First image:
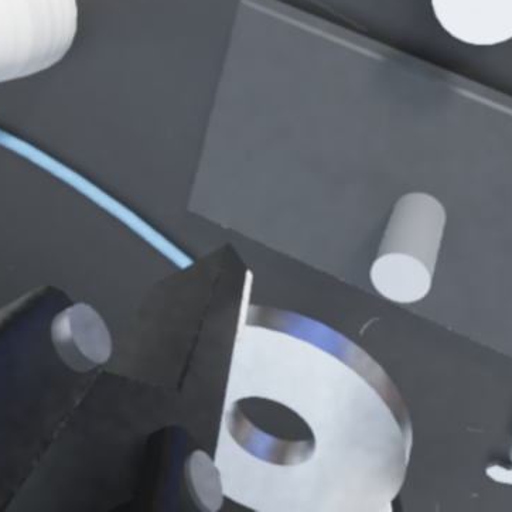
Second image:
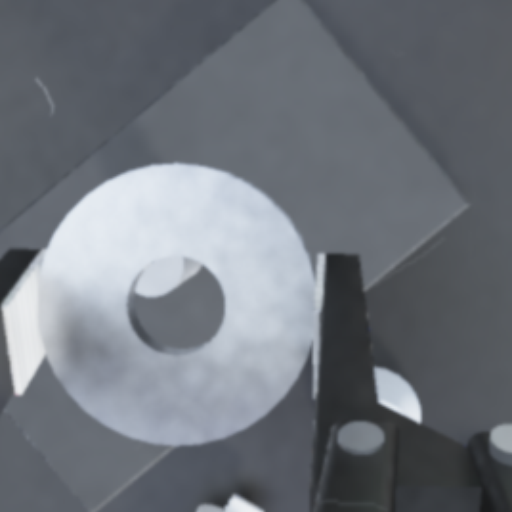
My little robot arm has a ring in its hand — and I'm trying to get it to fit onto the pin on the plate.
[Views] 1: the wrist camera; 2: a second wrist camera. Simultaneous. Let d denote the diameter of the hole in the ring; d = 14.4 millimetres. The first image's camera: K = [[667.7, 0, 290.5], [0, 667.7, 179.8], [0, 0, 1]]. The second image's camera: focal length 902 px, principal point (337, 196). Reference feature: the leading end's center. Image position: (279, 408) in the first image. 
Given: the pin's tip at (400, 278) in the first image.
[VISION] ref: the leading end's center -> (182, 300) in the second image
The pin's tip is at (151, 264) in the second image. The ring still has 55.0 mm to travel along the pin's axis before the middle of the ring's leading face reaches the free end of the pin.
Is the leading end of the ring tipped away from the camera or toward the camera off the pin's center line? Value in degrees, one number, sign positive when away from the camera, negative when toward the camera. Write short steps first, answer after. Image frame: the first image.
If it were straight, the ring would be seen about 52° from end-on
It's seen about 52° from end-on
Its tail end leans 52 - 52 = 0°
=> 0
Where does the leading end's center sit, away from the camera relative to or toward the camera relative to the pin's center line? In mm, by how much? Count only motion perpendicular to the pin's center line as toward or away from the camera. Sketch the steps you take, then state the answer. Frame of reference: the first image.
The first image: leading end at (279, 408), pin at (400, 278)
The second image: leading end at (182, 300), pin at (151, 264)
Let g be the gap along the axis, d the offset away from the first image's camera, and s the offset to the right in the first image
s ≈ -12.6 mm
In the first image it looks 24.5 mm out along the axis: 0.62 g + 0.78 d + 0.05 s = 24.5
In the second image it looks 6.9 mm across the axis (down is positive): -0.95 d + 0.32 s = 6.9
Solving: g = 55.0 mm, d = -11.5 mm
=> Toward, 11.5 mm
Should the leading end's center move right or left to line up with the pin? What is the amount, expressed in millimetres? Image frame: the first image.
Right, 12.6 mm
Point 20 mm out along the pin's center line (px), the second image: (127, 276)
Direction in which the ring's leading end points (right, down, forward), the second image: [0.02, -0.03, 1.00]
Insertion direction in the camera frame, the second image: [0.02, -0.03, 1.00]
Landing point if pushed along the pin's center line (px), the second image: (232, 261)
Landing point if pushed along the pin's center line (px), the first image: (360, 219)
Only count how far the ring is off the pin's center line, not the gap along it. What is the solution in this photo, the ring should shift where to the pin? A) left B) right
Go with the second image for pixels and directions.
A
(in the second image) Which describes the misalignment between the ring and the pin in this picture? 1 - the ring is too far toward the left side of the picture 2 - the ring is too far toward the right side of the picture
2
